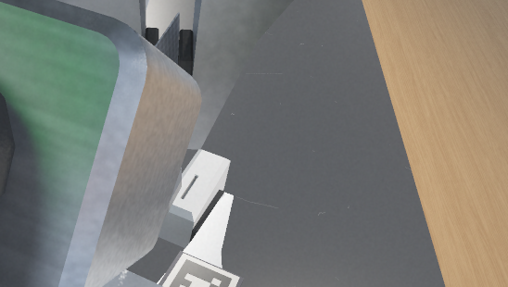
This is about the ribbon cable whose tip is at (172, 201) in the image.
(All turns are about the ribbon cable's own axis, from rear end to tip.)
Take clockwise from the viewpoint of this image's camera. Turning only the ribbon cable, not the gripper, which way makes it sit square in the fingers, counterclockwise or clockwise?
counterclockwise

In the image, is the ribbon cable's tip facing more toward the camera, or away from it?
away
